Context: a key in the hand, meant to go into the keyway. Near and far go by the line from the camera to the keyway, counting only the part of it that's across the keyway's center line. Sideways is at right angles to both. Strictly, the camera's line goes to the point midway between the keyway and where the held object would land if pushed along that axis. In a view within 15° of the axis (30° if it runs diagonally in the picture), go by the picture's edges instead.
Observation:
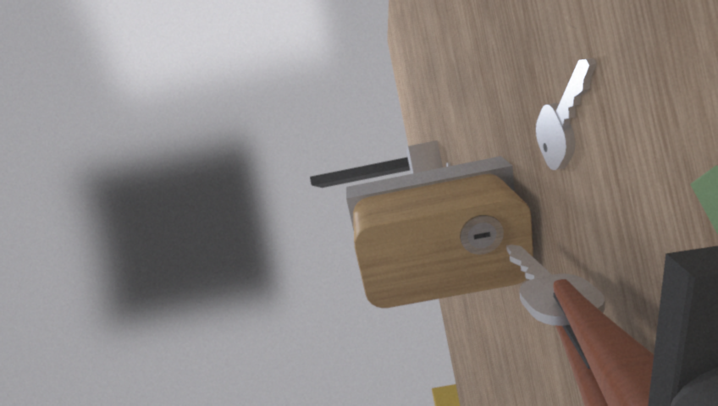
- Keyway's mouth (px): (482, 235)
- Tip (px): (509, 247)
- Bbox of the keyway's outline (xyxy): [473, 231, 490, 239]
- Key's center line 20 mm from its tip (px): (530, 269)
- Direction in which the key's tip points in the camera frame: [-0.08, -0.30, 0.95]
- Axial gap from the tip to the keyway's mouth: 19 mm
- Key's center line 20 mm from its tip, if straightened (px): (527, 272)
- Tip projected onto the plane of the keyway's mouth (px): (494, 228)
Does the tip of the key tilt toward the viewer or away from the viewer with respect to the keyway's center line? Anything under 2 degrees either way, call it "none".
none
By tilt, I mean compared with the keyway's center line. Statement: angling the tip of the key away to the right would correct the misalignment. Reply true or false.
true
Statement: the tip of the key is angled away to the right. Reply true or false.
false
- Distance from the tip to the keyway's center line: 7 mm
